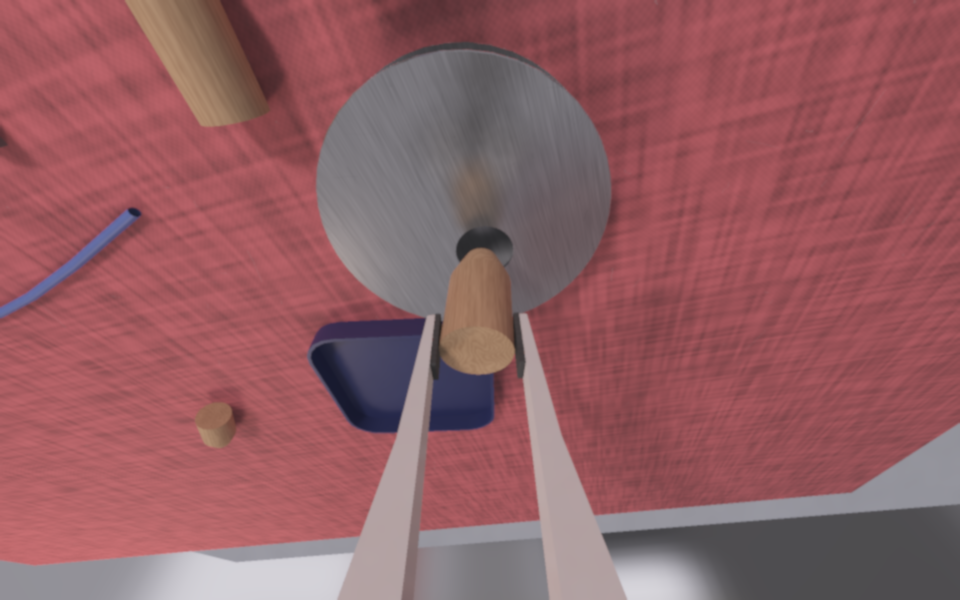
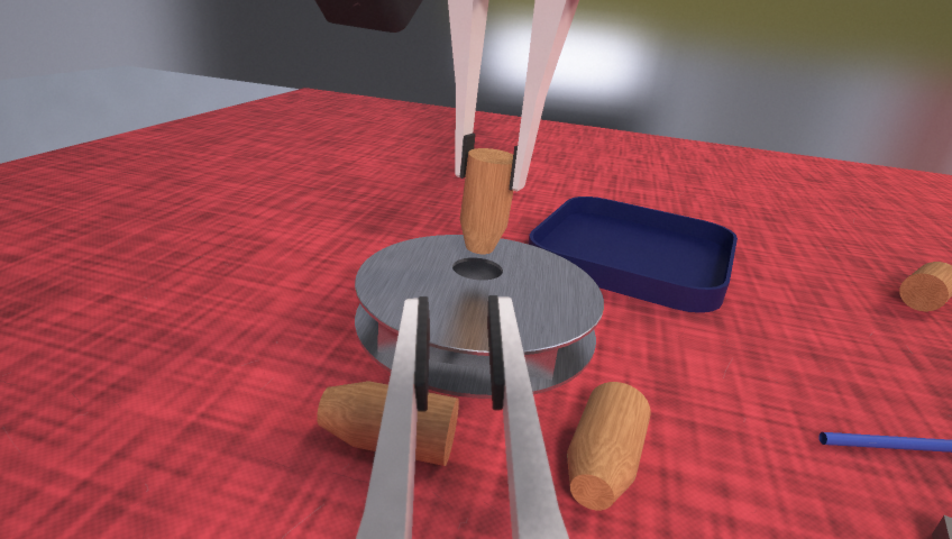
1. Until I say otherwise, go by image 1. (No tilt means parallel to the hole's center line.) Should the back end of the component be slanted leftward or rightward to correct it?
It should be slanted rightward.
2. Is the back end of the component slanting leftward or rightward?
It slants leftward.
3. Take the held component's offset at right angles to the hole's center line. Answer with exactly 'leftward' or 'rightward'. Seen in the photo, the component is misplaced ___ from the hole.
leftward
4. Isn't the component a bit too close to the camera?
Yes
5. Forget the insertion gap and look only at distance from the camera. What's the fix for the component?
Move it away from the camera.
